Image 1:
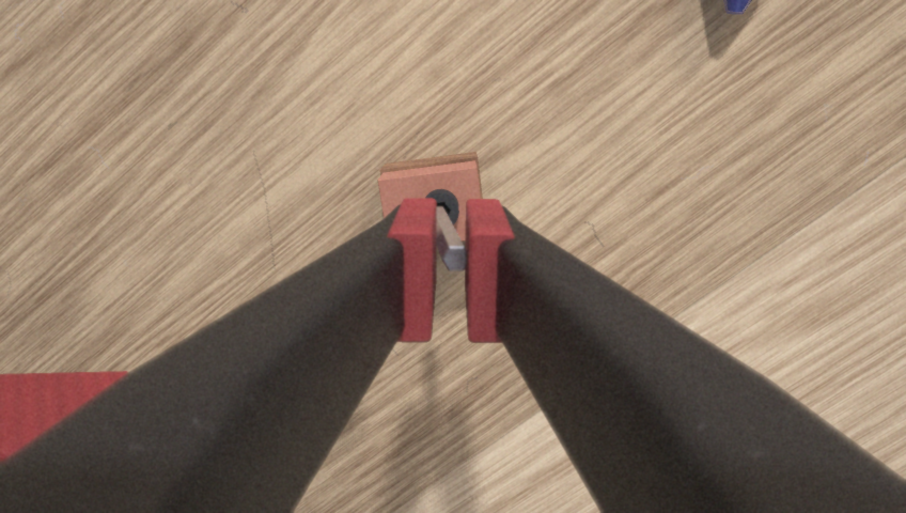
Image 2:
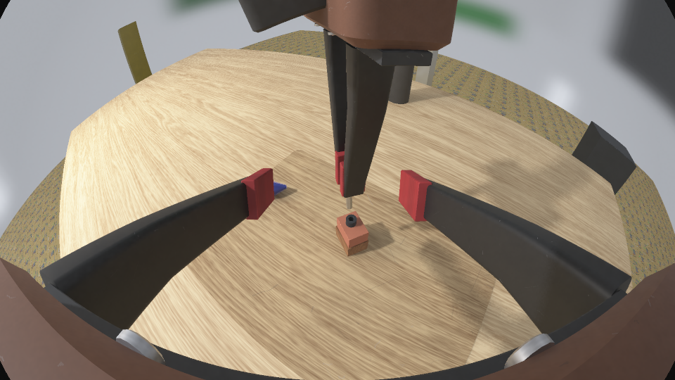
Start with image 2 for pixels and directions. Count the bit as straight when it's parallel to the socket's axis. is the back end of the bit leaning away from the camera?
yes

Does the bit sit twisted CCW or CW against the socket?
It sits twisted 8° CW.

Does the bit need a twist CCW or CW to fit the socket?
It needs an 8° twist CCW.

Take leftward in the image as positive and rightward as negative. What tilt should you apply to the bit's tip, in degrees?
3°

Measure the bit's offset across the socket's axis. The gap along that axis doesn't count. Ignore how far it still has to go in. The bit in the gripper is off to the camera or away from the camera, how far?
To the camera, 1 mm.

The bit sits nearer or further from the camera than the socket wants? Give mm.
Nearer, 1 mm.

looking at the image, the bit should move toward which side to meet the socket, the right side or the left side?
the right side
